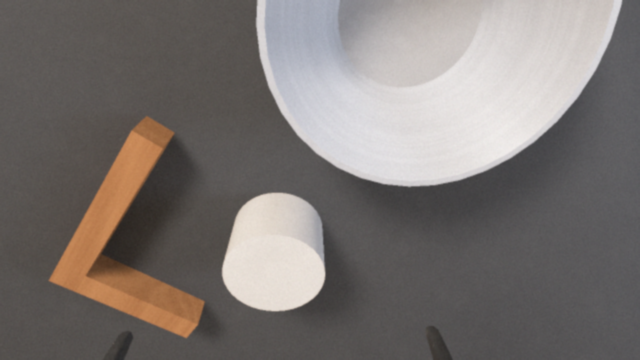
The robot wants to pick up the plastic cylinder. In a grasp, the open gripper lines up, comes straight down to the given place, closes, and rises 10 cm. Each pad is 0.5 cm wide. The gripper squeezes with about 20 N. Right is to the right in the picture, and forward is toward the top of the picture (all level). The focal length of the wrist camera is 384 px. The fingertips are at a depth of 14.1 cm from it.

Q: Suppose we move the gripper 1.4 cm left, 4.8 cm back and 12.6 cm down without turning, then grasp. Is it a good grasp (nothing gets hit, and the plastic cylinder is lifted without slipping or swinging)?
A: Yes

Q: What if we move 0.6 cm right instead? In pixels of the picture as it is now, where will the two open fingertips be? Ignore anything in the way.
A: [149, 334] and [441, 329]

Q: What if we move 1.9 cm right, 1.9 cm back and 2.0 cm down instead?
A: [205, 323] and [450, 319]

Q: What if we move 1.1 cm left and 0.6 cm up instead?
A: [93, 350] and [399, 344]

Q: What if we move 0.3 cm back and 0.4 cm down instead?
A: [138, 332] and [421, 327]

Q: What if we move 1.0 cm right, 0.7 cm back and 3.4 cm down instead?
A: [187, 281] and [424, 278]

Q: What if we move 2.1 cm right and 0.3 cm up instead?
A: [189, 339] and [484, 334]

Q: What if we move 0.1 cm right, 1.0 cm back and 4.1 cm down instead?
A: [175, 273] and [402, 270]
